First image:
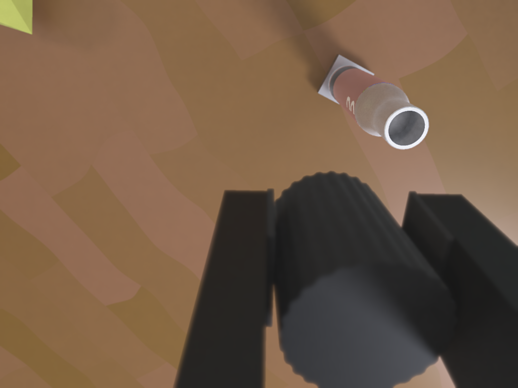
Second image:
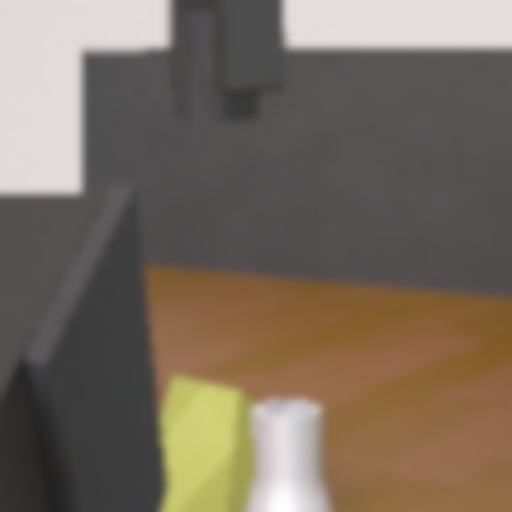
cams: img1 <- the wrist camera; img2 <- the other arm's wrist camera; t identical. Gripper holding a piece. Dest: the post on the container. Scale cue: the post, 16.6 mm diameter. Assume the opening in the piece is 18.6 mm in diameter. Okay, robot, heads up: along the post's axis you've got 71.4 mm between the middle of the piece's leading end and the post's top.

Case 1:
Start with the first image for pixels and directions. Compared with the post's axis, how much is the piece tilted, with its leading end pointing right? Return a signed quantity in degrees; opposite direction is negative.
-3

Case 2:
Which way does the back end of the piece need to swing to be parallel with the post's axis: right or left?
Left

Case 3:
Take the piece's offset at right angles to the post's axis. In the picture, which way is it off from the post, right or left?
left

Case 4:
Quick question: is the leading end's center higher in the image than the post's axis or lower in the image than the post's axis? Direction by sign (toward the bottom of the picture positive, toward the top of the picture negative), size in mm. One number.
1.2
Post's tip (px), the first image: [406, 128]
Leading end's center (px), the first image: [324, 224]
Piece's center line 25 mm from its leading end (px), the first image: [359, 314]
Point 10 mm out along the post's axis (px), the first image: [416, 135]
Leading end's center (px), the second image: [216, 117]
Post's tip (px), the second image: [287, 408]
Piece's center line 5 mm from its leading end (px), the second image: [216, 99]
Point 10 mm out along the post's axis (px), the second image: [287, 369]
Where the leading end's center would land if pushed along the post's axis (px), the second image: [218, 377]
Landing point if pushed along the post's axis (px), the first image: [298, 130]
